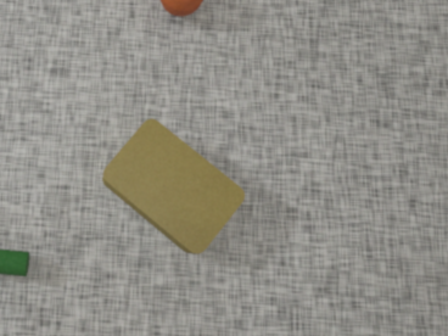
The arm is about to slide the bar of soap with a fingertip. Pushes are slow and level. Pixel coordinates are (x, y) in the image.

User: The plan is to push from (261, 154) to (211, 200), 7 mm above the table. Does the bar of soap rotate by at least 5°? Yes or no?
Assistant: Yes
